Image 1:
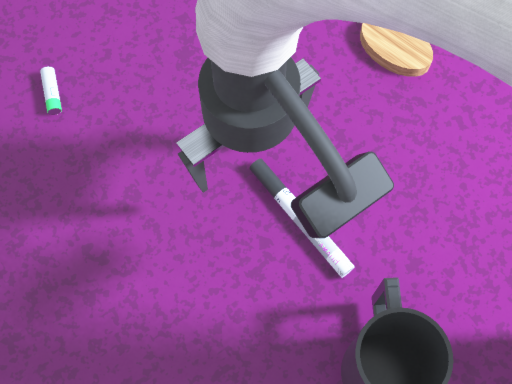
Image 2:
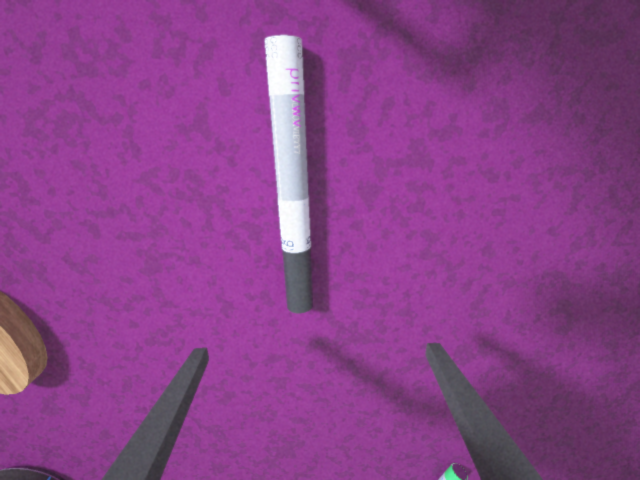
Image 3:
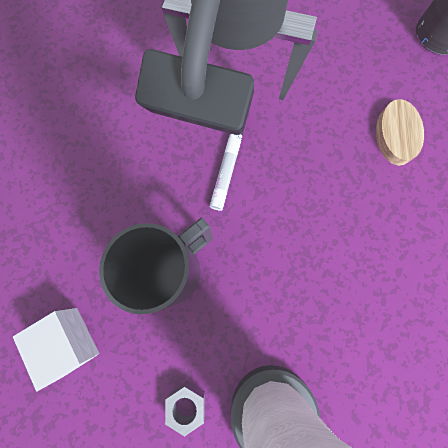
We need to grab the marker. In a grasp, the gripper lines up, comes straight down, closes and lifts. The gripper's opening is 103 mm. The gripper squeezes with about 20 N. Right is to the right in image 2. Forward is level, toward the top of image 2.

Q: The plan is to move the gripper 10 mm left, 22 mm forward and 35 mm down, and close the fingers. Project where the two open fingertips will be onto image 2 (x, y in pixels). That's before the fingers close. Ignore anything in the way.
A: [203, 275] and [391, 271]

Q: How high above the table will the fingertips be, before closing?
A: 19 mm

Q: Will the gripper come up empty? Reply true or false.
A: true

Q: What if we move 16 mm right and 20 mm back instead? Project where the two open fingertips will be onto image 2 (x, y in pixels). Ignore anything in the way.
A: [246, 384] and [452, 379]

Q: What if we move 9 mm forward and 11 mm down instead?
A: [212, 322] and [421, 318]

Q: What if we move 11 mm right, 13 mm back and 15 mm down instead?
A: [241, 351] and [434, 347]
